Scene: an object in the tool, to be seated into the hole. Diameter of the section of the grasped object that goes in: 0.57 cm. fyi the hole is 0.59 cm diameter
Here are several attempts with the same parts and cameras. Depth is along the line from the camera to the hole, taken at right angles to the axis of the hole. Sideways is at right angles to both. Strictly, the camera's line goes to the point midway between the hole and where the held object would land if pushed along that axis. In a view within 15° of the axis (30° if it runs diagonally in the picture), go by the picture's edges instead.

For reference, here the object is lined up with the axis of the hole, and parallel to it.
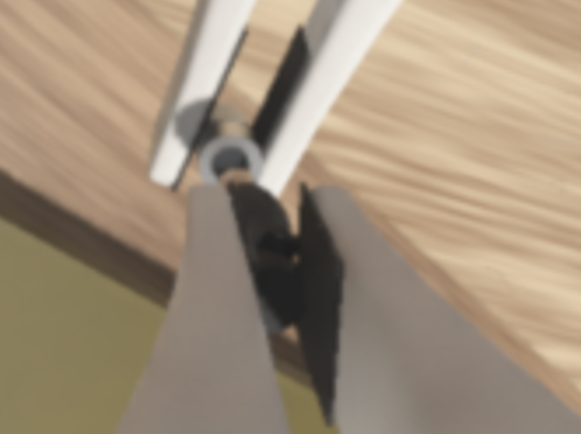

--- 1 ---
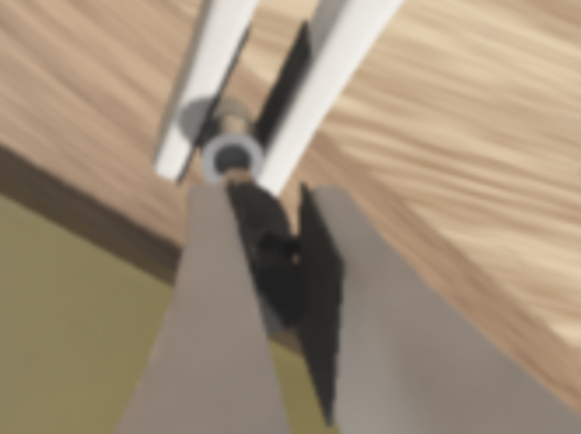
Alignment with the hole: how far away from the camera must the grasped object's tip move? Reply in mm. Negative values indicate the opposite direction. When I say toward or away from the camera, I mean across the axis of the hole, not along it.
1
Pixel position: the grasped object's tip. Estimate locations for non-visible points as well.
(237, 187)
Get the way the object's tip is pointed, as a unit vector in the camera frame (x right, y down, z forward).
[0.02, -0.29, 0.96]
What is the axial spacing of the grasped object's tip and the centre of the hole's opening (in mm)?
16 mm

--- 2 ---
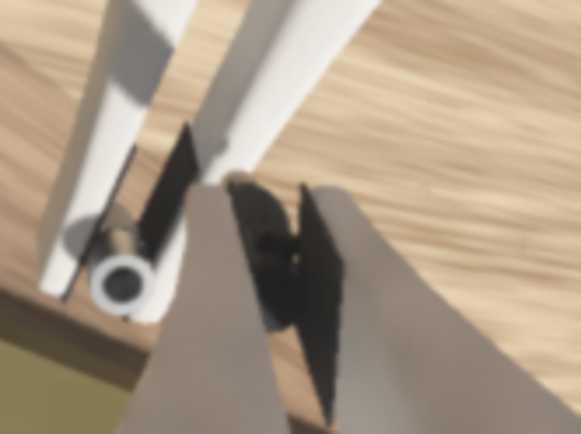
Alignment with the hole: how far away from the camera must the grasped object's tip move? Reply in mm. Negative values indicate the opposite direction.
9
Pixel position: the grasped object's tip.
(237, 187)
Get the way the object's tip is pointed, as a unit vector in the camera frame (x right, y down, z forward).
[0.02, -0.29, 0.96]
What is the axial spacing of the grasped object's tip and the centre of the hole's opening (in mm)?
2 mm

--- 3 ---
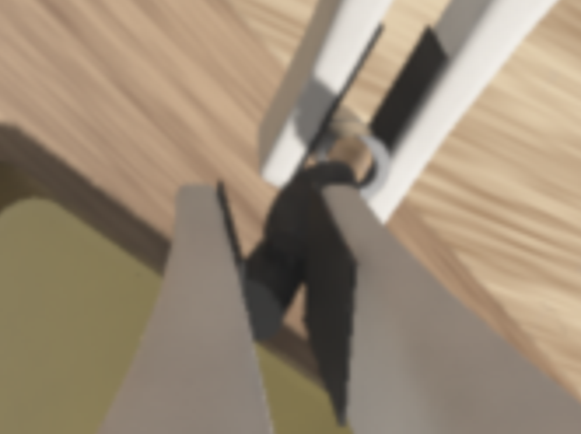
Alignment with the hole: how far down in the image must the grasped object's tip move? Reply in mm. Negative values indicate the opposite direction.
2
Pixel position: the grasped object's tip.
(352, 154)
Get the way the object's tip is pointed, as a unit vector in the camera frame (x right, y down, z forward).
[0.42, -0.42, 0.81]
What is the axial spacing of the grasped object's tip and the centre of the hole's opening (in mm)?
1 mm

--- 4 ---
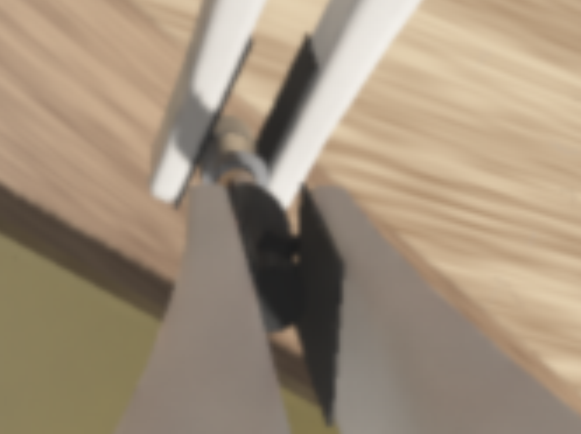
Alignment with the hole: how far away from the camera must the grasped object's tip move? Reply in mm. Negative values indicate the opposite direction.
0
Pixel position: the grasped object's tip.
(237, 187)
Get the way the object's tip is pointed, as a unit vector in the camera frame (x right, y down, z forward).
[0.02, -0.29, 0.96]
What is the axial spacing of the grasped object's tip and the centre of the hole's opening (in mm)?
3 mm

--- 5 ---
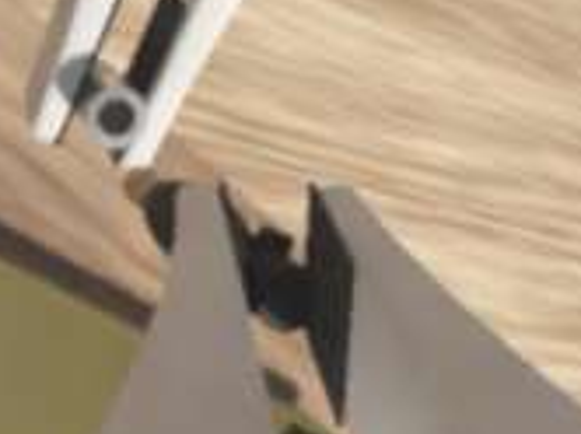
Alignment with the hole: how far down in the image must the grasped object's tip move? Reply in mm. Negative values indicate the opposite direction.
-5
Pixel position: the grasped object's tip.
(139, 183)
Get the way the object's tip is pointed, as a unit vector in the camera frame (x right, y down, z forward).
[-0.34, -0.30, 0.89]
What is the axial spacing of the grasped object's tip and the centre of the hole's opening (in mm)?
20 mm

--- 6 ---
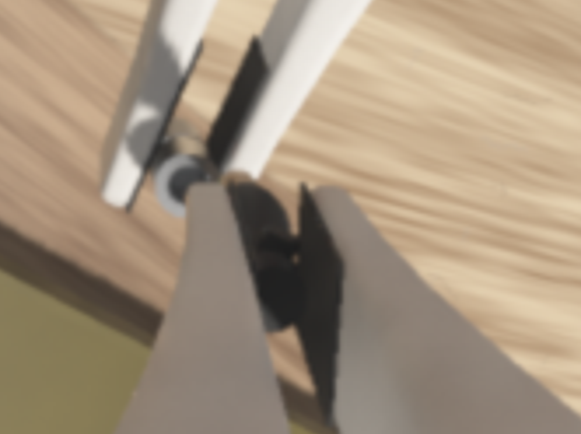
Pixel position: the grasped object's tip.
(237, 187)
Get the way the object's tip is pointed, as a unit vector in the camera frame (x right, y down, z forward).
[0.02, -0.29, 0.96]
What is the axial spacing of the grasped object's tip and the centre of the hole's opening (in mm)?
2 mm

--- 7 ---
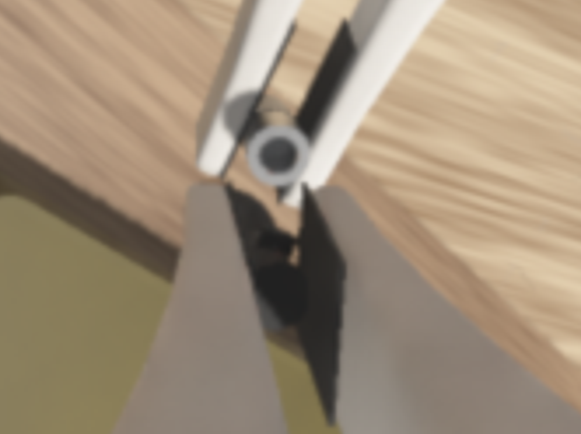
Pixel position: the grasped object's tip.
(211, 195)
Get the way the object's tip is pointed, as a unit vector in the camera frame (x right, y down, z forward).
[-0.07, -0.25, 0.96]
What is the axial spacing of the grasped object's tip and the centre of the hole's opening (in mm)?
18 mm
